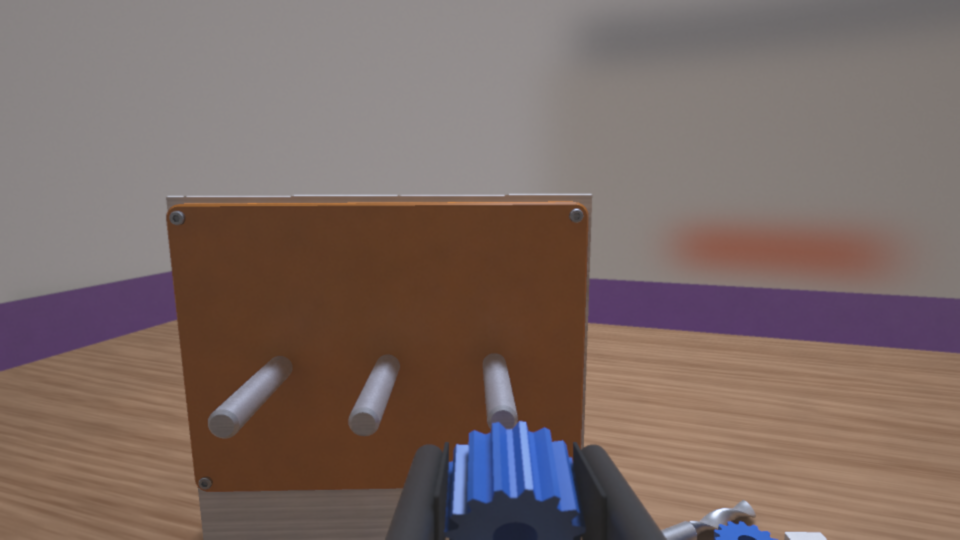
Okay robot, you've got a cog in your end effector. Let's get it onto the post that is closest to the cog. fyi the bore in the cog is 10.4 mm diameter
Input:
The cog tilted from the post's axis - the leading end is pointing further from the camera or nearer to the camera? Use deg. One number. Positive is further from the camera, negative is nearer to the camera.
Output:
-18
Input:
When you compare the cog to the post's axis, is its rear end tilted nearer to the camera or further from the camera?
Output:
Further
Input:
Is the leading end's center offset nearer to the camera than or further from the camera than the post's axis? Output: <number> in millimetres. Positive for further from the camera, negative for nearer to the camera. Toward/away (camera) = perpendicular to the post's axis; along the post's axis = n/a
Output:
-2.5
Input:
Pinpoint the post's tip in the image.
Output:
(502, 421)
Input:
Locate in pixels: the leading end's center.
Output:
(510, 466)
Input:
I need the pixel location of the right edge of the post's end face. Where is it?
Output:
(514, 419)
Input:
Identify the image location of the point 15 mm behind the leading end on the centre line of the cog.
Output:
(513, 518)
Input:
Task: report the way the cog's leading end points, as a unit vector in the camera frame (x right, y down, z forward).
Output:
[0.00, -0.47, 0.88]
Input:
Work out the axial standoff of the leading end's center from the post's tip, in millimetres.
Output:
30.8 mm
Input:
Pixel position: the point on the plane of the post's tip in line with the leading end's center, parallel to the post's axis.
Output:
(502, 414)
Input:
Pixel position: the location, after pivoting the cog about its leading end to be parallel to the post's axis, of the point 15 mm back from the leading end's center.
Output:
(515, 502)
